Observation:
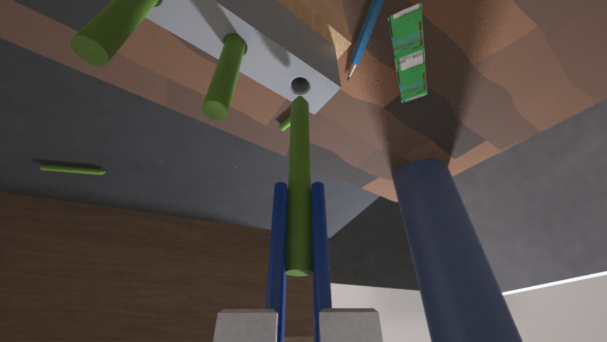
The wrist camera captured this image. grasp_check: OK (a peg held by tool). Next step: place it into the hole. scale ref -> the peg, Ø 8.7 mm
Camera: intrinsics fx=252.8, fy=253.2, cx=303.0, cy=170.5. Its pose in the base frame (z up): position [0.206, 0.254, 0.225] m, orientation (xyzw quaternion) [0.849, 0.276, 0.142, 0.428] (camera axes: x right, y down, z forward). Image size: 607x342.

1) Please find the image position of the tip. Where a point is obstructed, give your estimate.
(300, 98)
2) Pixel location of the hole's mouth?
(299, 86)
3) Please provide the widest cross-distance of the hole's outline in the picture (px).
18
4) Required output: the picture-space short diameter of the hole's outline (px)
15
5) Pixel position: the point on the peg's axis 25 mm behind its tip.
(299, 136)
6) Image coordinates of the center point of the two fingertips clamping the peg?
(299, 191)
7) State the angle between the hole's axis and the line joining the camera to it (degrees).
35
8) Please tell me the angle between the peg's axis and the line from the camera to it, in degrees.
39
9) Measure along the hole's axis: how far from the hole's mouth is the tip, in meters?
0.0083 m
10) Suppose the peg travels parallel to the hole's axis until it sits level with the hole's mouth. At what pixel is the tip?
(300, 88)
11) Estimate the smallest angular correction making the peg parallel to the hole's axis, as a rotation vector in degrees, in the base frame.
[-1, -1, 0]
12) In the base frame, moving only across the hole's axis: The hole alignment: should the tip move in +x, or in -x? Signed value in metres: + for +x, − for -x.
-0.0007
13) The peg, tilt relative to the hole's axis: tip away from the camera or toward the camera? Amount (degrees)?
1° toward
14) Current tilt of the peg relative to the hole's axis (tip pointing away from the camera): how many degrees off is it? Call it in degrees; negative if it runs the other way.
-1
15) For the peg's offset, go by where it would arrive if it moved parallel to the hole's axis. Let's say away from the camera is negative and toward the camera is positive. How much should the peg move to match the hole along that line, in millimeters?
+1.1 mm
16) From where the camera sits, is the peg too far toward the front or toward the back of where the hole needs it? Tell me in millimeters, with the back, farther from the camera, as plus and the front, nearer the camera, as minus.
+1.1 mm
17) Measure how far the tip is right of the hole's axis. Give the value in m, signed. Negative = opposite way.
0.0001
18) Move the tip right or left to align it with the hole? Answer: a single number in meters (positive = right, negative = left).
-0.0001
